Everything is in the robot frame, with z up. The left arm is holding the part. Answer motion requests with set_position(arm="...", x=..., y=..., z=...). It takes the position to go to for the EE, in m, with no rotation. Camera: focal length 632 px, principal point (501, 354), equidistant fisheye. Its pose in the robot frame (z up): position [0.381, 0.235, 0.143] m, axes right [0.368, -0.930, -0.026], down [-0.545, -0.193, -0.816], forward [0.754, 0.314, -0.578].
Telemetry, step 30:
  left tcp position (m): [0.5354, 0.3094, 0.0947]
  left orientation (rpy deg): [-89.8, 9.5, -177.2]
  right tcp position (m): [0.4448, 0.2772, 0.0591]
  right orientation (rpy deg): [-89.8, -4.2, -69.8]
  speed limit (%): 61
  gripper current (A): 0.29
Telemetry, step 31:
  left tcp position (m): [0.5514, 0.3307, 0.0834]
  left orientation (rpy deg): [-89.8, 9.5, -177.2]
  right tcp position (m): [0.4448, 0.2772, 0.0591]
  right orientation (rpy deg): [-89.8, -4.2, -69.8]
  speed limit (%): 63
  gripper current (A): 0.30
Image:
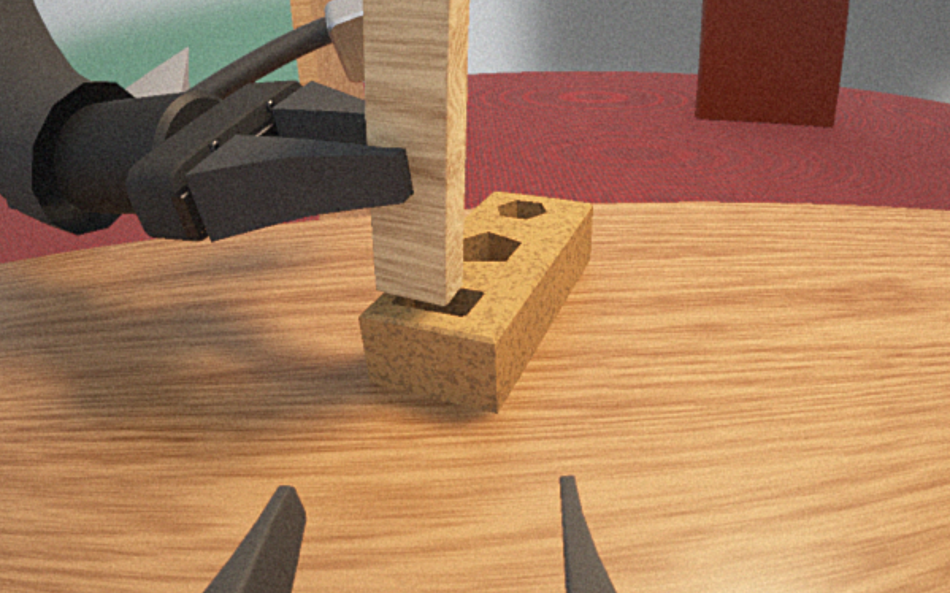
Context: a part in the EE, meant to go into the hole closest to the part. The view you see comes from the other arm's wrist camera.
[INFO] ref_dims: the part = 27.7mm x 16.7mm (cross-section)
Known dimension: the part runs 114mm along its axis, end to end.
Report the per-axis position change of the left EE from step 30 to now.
[0.0160, 0.0213, -0.0113]
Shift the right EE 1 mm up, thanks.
set_position(arm="right", x=0.4448, y=0.2772, z=0.0601)
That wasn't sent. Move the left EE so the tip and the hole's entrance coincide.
set_position(arm="left", x=0.5516, y=0.3235, z=0.0798)
